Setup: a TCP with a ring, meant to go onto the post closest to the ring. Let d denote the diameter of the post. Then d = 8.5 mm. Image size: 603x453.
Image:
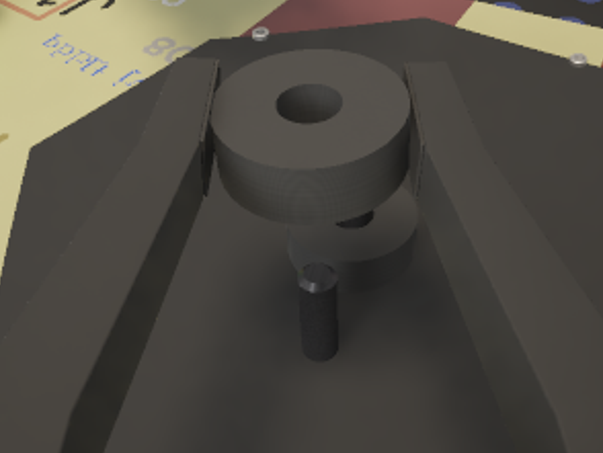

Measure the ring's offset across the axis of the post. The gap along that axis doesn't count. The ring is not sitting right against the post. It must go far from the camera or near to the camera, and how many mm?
Far from the camera, by 3 mm.
